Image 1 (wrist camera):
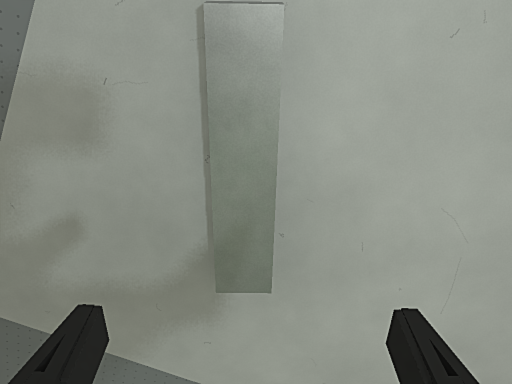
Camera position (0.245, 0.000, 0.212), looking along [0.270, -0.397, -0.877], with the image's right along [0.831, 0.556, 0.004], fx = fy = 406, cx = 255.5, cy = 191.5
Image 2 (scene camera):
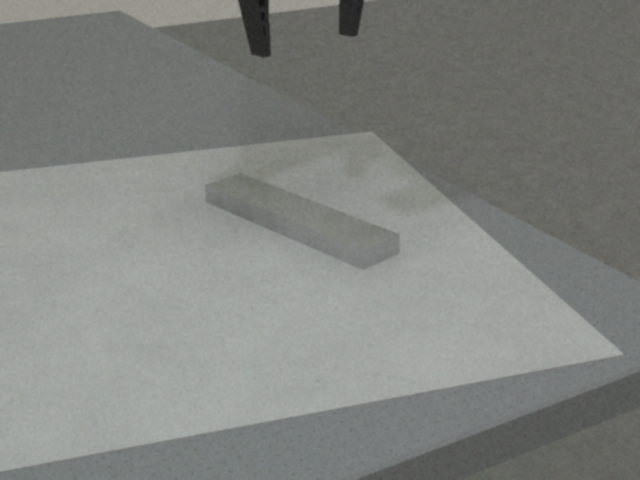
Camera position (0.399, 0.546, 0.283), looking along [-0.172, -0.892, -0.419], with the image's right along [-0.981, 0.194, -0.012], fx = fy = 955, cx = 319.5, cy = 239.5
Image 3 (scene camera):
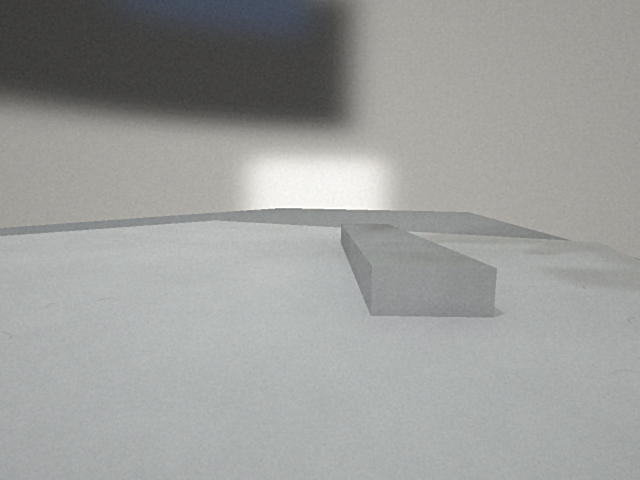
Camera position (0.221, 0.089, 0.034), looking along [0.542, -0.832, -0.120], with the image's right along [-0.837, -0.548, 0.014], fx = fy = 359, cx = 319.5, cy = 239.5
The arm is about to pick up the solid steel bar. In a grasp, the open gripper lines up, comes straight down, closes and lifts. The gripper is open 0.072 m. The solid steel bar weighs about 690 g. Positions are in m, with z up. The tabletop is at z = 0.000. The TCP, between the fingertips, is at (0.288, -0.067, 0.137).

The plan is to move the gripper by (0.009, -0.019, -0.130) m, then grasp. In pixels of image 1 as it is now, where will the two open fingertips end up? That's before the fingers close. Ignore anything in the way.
(181, 172) and (309, 174)

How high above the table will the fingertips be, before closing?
0.007 m

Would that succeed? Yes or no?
Yes
